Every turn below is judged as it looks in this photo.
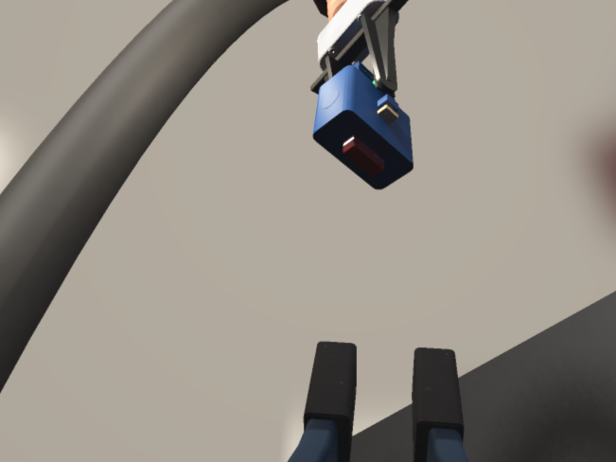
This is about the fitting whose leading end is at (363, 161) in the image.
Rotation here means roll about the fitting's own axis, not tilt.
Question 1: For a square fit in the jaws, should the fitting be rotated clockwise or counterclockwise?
counterclockwise
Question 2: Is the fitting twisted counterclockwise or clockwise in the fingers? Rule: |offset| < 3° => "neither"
clockwise
